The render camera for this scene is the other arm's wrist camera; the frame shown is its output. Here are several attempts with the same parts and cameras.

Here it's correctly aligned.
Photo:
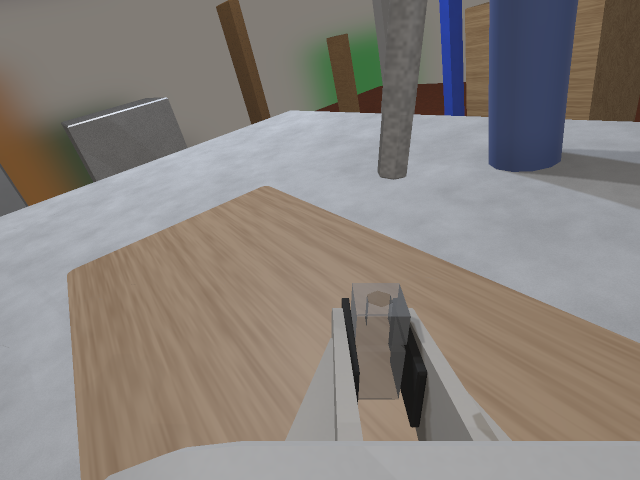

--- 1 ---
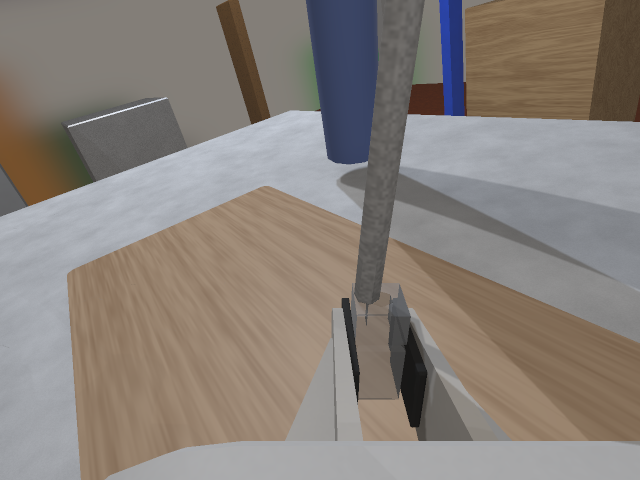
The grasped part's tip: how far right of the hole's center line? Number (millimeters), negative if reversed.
-2.5
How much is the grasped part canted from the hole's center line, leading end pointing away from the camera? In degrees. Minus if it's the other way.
2.5
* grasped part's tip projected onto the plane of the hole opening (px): [366, 298]
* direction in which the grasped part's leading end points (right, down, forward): [-0.03, 0.86, 0.50]
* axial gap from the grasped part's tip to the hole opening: 0.3 mm

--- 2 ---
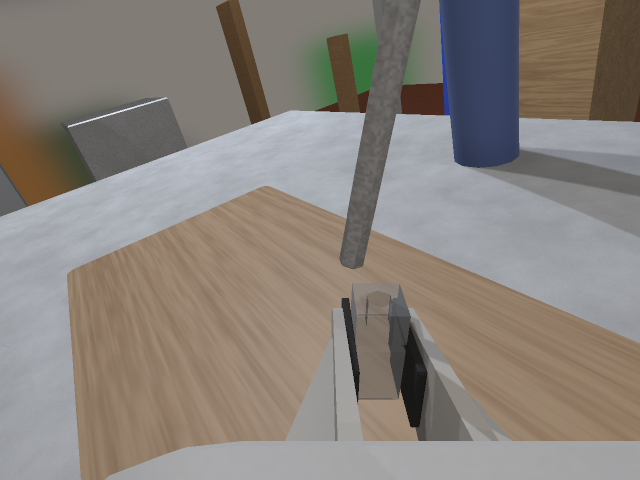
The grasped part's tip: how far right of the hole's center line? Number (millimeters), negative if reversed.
-6.1
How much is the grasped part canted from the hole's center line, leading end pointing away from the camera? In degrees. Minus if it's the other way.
-3.7
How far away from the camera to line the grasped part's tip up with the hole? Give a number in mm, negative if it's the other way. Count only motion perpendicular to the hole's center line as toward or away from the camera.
-3.0
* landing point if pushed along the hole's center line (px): [349, 286]
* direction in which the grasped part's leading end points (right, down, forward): [-0.14, 0.90, 0.42]
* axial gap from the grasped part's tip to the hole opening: 5.6 mm

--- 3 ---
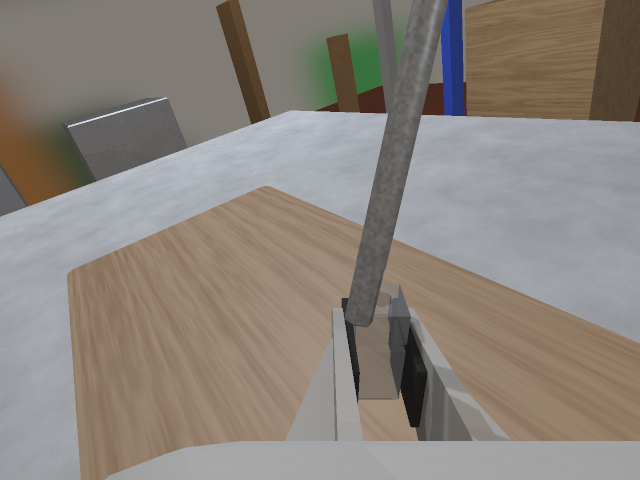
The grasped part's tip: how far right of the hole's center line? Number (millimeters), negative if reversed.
-3.5
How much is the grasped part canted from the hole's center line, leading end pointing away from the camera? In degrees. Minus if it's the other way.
-18.3
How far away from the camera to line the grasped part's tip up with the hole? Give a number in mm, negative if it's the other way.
10.0
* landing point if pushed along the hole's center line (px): [357, 331]
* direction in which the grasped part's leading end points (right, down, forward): [-0.19, 0.97, 0.18]
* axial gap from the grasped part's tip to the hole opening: 2.1 mm

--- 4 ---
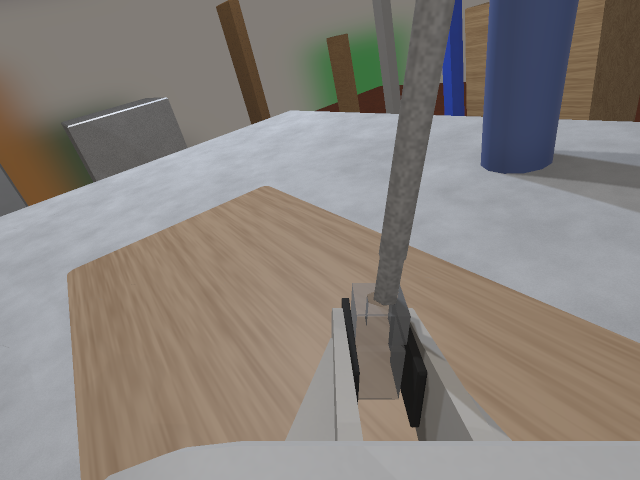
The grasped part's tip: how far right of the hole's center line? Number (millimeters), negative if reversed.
1.1
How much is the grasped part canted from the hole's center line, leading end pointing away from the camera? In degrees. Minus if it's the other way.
0.3
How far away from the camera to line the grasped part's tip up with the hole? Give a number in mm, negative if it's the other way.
0.2
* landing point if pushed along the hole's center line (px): [385, 300]
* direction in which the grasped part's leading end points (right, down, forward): [-0.05, 0.88, 0.47]
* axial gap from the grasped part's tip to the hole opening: 0.2 mm

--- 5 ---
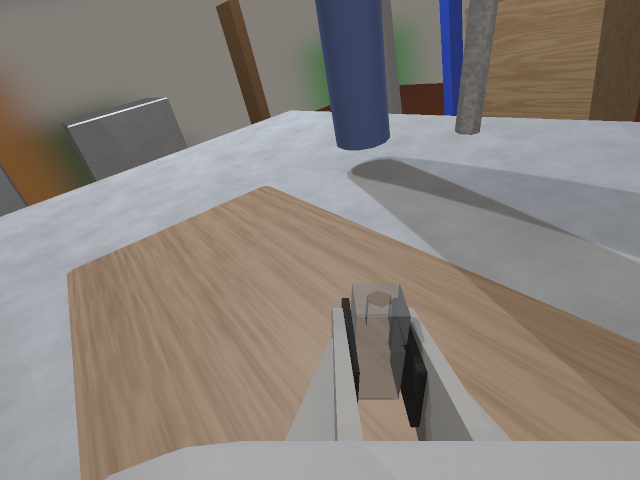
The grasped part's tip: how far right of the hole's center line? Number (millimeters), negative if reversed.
12.3
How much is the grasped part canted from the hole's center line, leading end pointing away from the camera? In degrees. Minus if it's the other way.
-0.6
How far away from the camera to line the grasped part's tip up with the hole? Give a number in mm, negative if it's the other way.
-26.5
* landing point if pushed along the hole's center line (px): [446, 245]
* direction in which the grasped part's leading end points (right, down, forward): [0.05, 0.90, 0.44]
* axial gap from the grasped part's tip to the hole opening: 27.5 mm

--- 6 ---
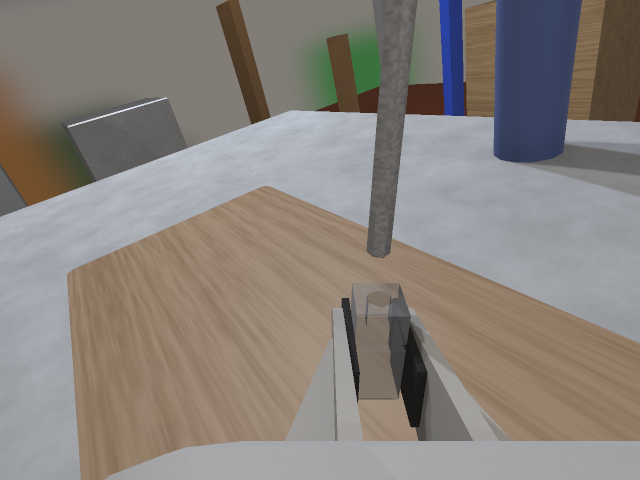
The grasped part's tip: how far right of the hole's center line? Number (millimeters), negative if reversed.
-1.1
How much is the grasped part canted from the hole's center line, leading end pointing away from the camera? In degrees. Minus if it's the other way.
-4.3
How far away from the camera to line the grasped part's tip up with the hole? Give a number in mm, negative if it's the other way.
-9.2
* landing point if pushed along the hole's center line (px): [376, 272]
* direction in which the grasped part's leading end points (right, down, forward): [-0.02, 0.92, 0.39]
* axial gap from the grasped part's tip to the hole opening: 4.8 mm

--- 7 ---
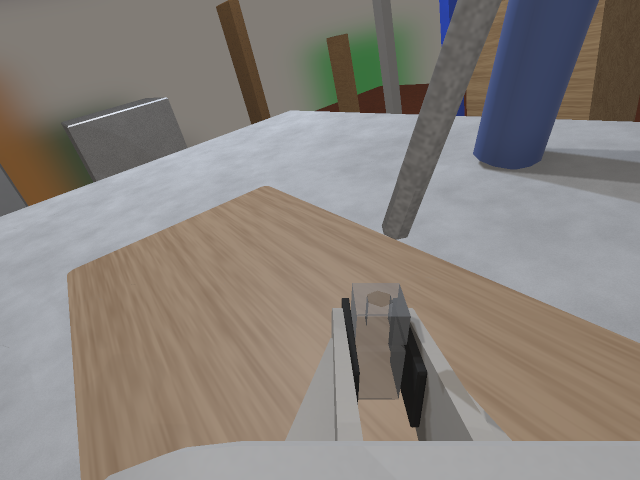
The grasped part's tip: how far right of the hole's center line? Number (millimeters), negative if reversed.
1.4
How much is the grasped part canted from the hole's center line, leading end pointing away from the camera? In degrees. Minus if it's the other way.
6.0
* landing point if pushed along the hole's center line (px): [386, 298]
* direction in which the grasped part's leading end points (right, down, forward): [-0.18, 0.80, 0.57]
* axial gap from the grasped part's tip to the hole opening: 14.5 mm
